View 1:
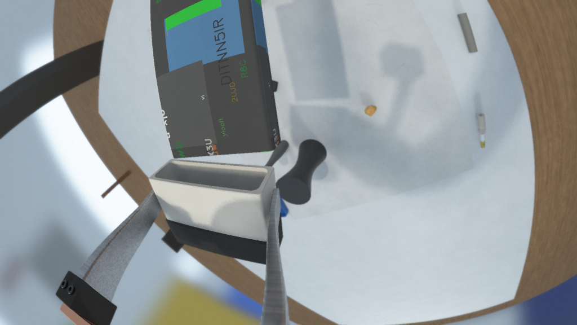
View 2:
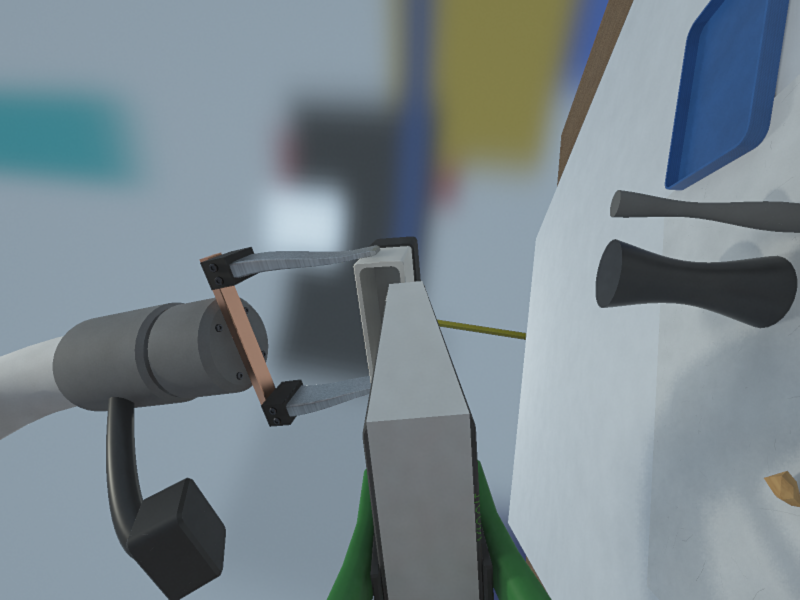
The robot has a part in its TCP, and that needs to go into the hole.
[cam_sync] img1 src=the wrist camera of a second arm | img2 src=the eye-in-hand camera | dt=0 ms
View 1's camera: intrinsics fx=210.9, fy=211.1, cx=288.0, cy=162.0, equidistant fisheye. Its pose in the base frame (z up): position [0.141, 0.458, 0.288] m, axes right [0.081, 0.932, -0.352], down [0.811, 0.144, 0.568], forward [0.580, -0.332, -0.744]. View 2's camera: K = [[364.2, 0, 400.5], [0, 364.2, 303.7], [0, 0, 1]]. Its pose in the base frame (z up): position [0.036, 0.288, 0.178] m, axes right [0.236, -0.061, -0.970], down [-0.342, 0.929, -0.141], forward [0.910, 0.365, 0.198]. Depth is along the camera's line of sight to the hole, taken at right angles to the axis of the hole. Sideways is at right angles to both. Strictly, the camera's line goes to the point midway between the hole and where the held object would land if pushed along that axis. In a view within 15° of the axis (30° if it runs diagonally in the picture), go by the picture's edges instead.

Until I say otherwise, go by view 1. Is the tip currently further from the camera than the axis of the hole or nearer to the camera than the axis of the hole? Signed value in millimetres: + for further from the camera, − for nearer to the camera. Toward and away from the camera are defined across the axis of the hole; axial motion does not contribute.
7.5
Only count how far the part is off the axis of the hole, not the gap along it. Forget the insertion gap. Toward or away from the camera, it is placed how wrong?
Too far away from the camera
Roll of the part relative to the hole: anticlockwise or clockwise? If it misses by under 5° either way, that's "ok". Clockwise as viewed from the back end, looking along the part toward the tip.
ok
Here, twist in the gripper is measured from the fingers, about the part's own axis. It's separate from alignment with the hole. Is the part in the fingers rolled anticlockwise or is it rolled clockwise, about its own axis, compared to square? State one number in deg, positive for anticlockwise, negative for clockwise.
0
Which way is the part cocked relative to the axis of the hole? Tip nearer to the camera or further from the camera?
nearer
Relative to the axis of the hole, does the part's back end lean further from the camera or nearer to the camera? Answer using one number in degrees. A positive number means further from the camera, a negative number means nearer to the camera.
11
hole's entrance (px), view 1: (205, 173)
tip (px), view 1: (222, 150)
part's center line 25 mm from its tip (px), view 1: (214, 109)
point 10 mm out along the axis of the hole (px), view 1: (200, 158)
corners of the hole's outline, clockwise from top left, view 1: (152, 176), (171, 160), (269, 168), (257, 191)
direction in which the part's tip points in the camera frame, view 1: [0.13, 0.93, 0.34]
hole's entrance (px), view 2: (386, 331)
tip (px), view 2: (411, 348)
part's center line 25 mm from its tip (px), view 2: (413, 367)
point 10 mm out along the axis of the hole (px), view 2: (383, 340)
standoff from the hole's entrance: 8.0 mm
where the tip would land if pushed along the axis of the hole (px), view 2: (413, 341)
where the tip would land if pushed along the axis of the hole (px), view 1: (224, 162)
